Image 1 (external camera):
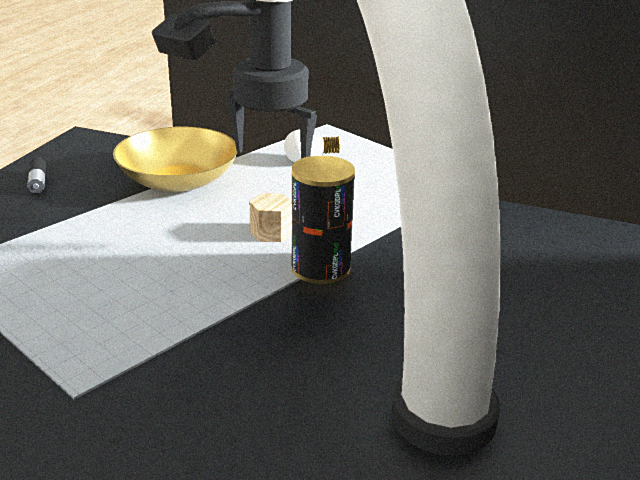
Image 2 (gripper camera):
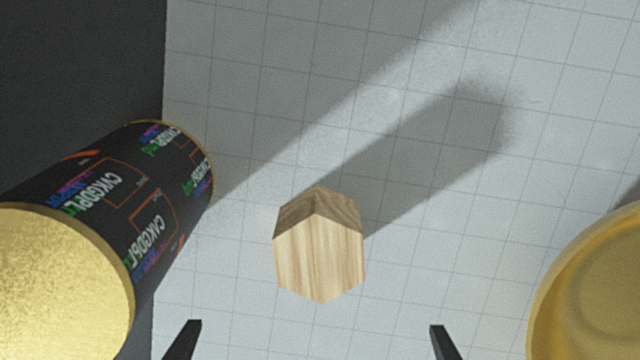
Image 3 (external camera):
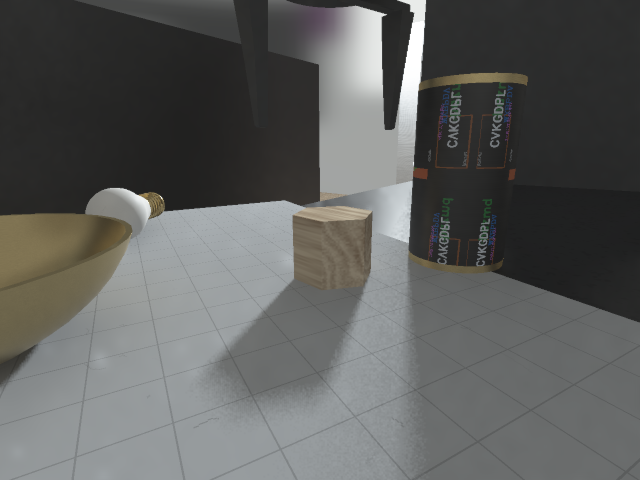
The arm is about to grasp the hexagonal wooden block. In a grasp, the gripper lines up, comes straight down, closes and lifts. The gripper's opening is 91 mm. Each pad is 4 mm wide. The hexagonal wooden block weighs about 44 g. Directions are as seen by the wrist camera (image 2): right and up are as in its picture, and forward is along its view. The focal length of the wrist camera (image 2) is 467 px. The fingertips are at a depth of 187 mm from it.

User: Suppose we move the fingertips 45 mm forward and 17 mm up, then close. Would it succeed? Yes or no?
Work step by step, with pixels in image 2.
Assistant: Open fingertips: [224, 260] and [407, 264]
Their height above the table: 44 mm
Way in: clear.
Between the pads: nothing. They close 2 mm short of it.
Answer: No

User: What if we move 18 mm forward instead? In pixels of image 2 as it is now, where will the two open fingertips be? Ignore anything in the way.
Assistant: [212, 310] and [419, 314]

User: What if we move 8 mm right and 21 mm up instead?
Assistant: [222, 269] and [449, 274]
